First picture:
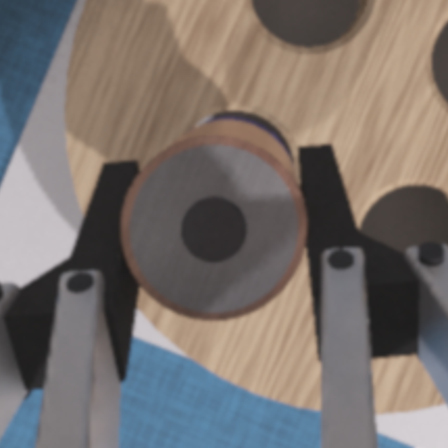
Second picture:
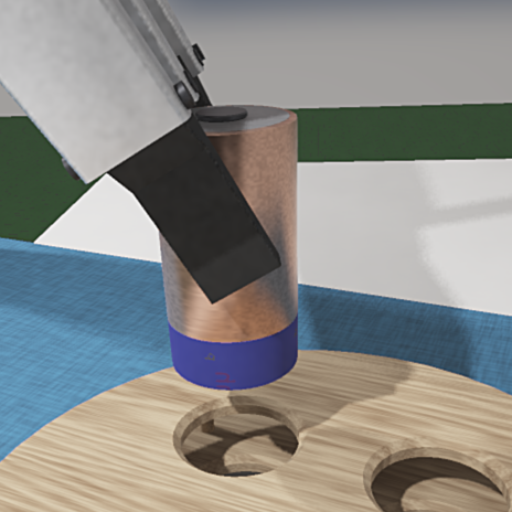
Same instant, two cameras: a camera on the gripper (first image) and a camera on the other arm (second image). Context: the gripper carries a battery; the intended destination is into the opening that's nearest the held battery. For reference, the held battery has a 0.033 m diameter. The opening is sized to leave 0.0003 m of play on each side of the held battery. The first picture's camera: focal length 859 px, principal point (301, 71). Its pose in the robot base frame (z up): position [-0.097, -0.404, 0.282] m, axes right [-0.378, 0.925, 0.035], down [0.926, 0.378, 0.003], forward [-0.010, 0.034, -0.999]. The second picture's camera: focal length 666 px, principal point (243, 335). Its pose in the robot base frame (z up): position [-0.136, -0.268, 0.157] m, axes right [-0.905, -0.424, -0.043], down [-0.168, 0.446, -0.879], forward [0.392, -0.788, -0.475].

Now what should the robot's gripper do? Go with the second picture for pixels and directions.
It's lined up and straight, so push it straight in.
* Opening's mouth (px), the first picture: (234, 171)
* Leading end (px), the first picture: (229, 183)
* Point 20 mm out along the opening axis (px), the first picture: (230, 180)
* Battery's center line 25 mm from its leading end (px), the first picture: (224, 198)
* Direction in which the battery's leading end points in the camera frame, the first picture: [-0.04, 0.00, 1.00]
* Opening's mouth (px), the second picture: (239, 432)
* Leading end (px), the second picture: (235, 356)
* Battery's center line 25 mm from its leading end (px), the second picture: (230, 269)
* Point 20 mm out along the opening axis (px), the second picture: (236, 371)
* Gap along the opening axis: 24.5 mm
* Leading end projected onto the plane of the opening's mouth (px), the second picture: (239, 432)
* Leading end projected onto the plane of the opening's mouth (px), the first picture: (233, 171)
